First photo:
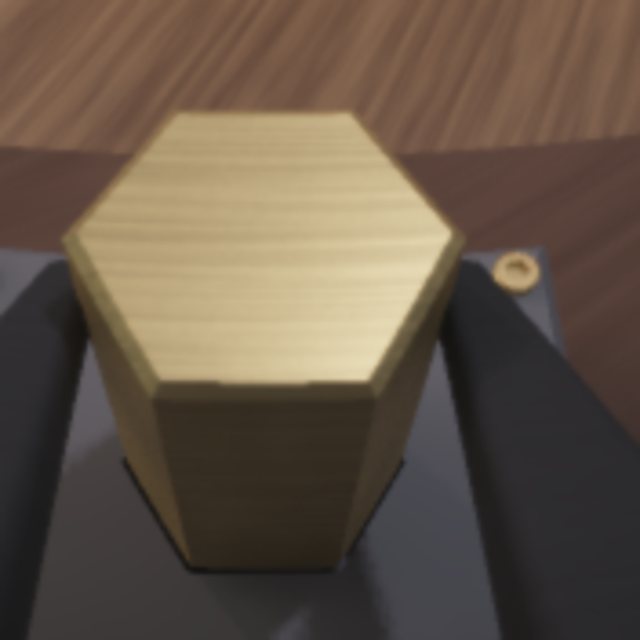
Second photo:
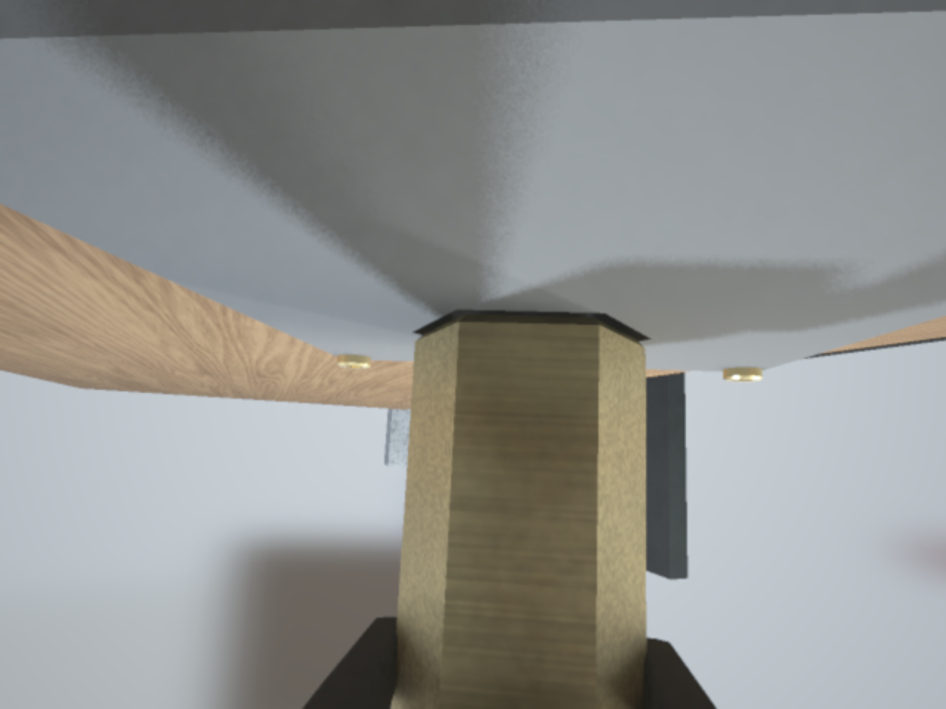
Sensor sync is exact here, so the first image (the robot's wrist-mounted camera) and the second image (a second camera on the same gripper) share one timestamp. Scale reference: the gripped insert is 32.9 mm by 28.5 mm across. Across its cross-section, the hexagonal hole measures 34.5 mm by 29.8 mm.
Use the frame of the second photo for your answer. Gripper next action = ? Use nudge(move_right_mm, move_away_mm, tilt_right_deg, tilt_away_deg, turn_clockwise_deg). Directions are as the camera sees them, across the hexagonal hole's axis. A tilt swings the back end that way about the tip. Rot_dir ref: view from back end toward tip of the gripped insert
nudge(0.1, 0.2, 0, 0, 0)
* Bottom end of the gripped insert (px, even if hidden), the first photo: (264, 467)
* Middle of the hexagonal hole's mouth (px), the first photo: (263, 466)
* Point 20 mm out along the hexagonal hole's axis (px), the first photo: (263, 412)
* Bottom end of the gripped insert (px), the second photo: (528, 336)
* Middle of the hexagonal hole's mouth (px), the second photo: (528, 335)
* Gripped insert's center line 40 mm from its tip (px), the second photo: (518, 633)
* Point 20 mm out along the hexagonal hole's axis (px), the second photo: (524, 477)
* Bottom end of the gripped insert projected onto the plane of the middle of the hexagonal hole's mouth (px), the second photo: (528, 335)
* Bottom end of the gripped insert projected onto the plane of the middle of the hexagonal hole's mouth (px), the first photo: (264, 467)
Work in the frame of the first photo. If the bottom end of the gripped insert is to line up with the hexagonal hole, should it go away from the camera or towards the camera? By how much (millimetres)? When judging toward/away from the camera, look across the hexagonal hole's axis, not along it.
Away, 0.2 mm
